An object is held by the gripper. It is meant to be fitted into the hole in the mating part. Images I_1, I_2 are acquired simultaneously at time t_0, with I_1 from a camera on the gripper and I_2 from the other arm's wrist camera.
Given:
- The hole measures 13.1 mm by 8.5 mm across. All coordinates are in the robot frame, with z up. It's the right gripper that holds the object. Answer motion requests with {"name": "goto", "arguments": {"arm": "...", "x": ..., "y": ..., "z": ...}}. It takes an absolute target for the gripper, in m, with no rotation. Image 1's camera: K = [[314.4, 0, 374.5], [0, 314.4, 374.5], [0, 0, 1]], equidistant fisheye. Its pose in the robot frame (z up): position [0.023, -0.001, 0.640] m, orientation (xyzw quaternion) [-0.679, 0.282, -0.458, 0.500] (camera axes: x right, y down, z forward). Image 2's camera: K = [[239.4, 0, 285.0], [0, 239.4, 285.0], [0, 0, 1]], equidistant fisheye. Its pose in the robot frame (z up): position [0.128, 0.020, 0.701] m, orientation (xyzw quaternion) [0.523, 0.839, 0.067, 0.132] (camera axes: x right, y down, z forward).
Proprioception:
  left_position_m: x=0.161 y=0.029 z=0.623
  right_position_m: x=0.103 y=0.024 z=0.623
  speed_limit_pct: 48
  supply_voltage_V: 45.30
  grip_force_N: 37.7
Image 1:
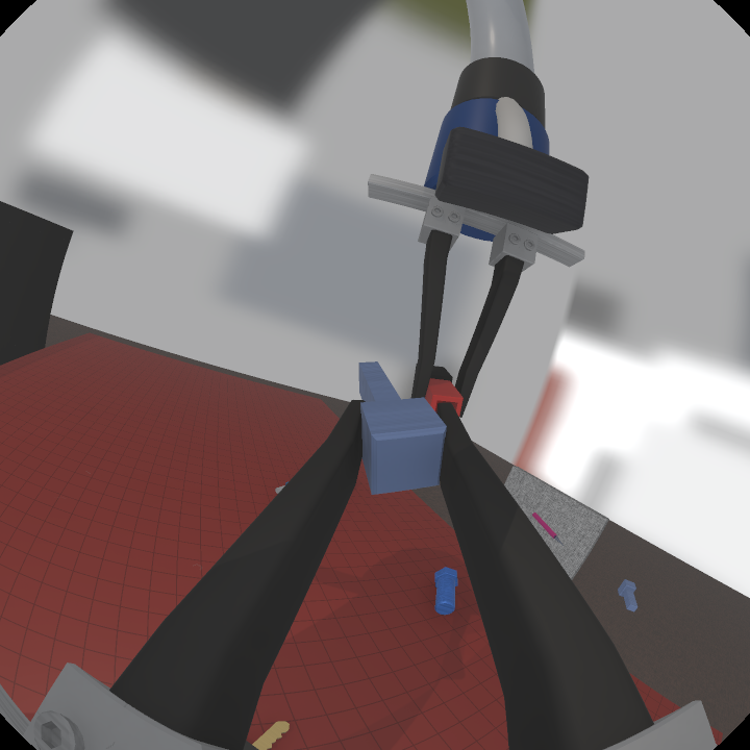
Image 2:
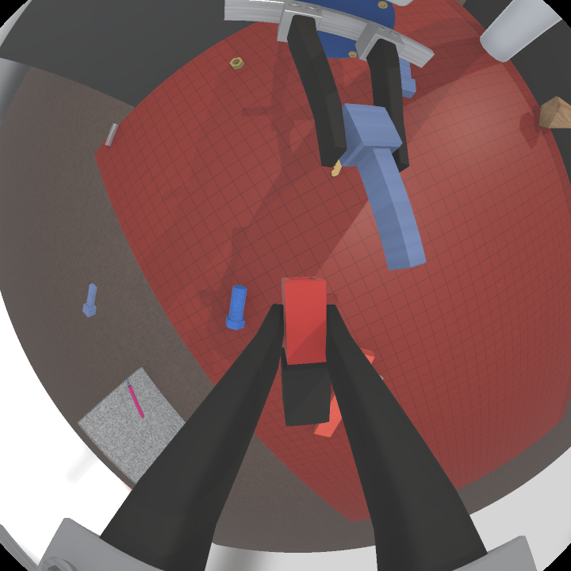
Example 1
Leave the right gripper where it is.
{"name": "goto", "arguments": {"arm": "right", "x": 0.103, "y": 0.024, "z": 0.623}}
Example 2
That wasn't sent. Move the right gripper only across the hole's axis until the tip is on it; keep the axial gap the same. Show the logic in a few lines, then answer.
Now at x=0.103 y=0.024 z=0.623
Move by x=0.017 y=-0.030 z=-0.006
x: 0.103 + 0.017 = 0.120
y: 0.024 - 0.030 = -0.006
z: 0.623 - 0.006 = 0.617
Answer: {"name": "goto", "arguments": {"arm": "right", "x": 0.120, "y": -0.006, "z": 0.617}}
